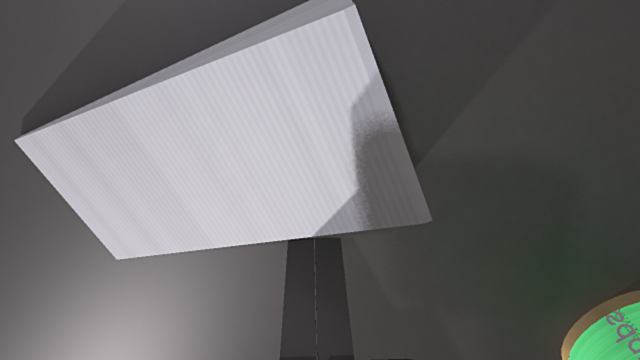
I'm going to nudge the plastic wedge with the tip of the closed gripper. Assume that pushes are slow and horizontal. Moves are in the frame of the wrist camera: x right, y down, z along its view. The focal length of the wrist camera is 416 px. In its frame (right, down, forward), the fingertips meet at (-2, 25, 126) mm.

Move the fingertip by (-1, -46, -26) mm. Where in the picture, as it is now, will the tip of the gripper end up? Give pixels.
(308, 90)

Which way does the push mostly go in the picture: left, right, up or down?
up

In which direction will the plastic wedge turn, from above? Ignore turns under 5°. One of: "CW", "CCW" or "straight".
CCW

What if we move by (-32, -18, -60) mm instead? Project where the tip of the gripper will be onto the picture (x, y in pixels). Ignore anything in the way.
(111, 222)
